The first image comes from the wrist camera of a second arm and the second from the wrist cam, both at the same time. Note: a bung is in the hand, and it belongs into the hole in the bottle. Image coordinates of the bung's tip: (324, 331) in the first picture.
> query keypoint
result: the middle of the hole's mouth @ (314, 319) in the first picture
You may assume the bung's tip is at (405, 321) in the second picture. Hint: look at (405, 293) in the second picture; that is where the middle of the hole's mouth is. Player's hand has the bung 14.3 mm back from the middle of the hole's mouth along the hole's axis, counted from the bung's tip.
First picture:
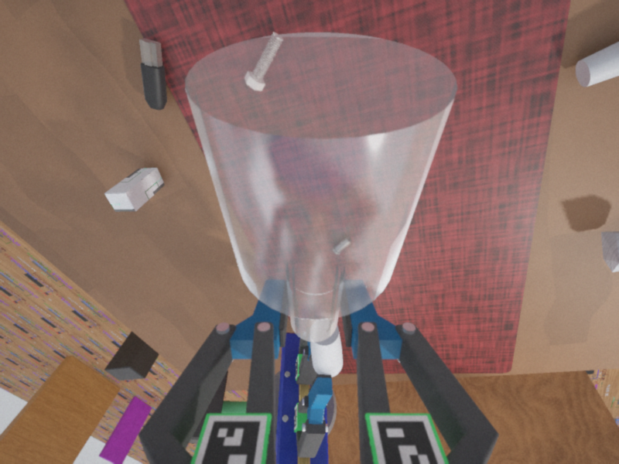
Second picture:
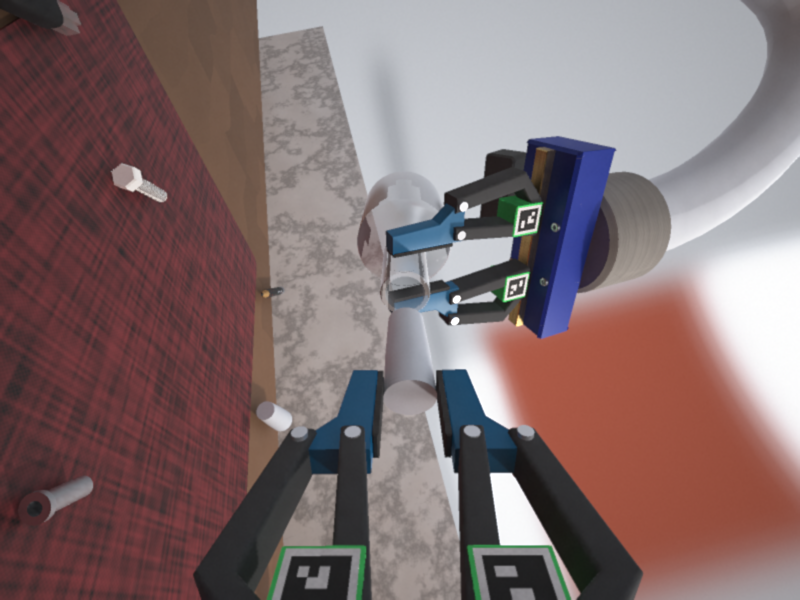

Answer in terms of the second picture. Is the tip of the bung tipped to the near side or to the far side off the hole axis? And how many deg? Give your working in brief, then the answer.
Tip at (405, 321)
30 mm back along its center line: (408, 370)
If it were straight, that would be at (406, 365)
The difference has a component of 4.9 px to the far side
At about 1.94 px/mm, that's 4.9 / 1.94 = 2.5 mm
Its rear end leans asin(2.5 / 30) = 5° that way, so its tip points to the near side
=> Near side, 5°
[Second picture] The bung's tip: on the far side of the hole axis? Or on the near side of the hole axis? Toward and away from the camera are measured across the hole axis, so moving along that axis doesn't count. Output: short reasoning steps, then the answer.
The second picture: tip at (405, 321), hole at (405, 293)
The first picture: tip at (324, 331), hole at (314, 319)
Let g be the gap along the axis, d the offset away from the second picture's camera, and s the offset to the right in the second picture
s ≈ 0.0 mm
In the second picture it looks 12.4 mm out along the axis: 0.51 g + 0.86 d = 12.4
In the first picture it looks 5.9 mm across the axis (right is positive): 1.0 d + 0.02 s = 5.9
Solving: g = 14.4 mm, d = 5.9 mm
=> Far side
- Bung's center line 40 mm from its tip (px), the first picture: (327, 359)
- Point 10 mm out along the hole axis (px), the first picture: (313, 327)
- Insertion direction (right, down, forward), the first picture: [0.00, -0.67, -0.74]
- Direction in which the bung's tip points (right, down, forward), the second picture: [-0.03, -0.60, 0.80]
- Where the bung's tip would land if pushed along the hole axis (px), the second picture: (405, 304)
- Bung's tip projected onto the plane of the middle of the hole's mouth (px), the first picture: (325, 319)
